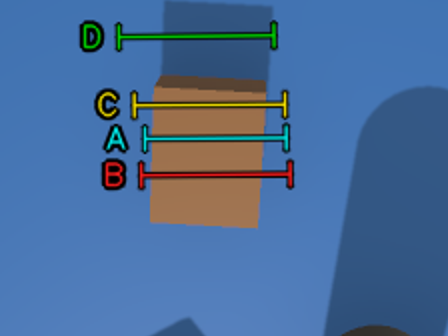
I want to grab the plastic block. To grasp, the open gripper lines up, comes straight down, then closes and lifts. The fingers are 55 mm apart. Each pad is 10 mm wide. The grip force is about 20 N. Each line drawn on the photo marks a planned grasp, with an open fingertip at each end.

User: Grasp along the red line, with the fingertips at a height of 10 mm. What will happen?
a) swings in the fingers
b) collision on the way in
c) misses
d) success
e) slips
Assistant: d
